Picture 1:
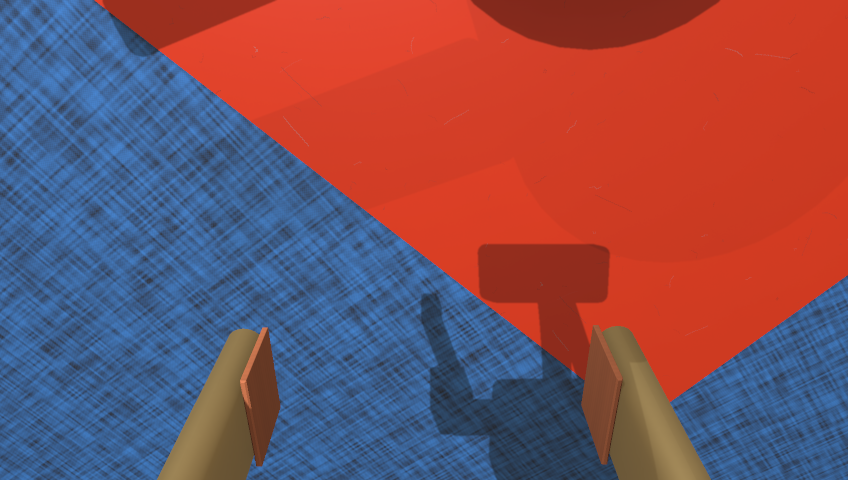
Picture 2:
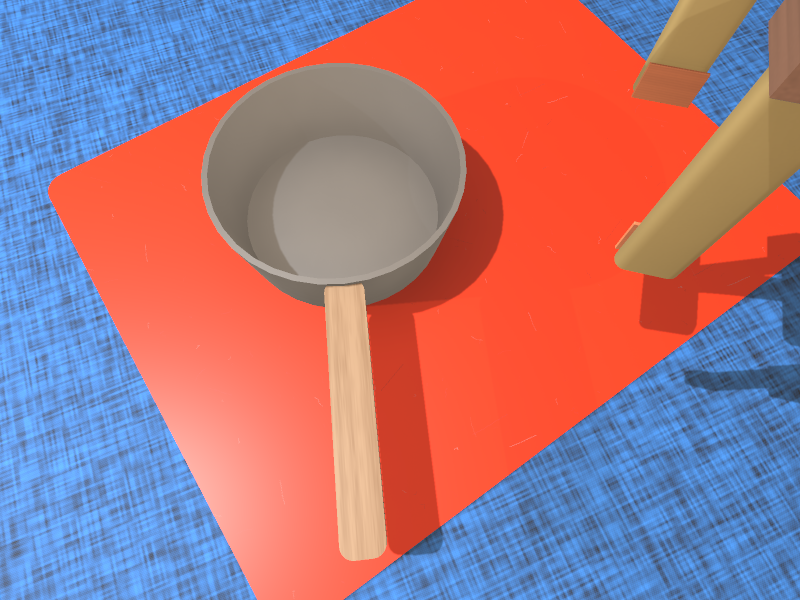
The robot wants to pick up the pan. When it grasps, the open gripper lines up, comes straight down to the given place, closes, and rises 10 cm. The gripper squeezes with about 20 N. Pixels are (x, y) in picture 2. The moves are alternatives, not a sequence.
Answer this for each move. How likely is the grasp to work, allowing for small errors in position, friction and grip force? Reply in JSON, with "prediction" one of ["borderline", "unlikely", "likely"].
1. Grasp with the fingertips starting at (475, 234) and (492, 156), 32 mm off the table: {"prediction": "unlikely"}
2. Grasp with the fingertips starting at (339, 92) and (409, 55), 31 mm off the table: {"prediction": "unlikely"}
